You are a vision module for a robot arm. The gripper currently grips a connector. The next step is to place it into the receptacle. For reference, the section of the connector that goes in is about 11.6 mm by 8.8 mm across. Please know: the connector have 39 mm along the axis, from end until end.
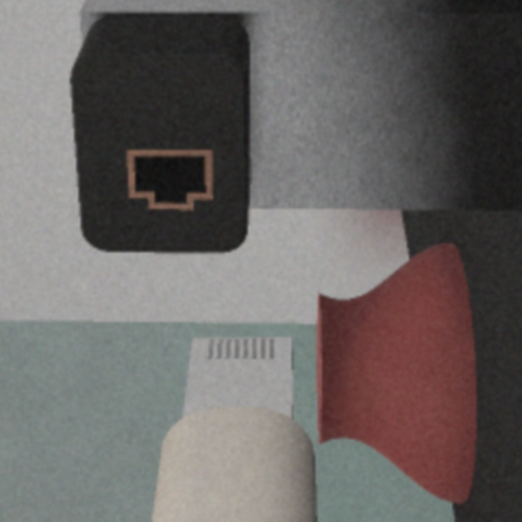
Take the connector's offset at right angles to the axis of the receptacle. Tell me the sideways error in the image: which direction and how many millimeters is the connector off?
Right, 13.3 mm
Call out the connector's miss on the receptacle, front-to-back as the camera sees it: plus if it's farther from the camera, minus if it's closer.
-12.1 mm
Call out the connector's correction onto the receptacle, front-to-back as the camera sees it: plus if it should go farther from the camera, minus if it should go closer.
+12.1 mm
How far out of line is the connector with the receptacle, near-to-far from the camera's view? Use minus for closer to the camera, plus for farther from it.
-12.1 mm
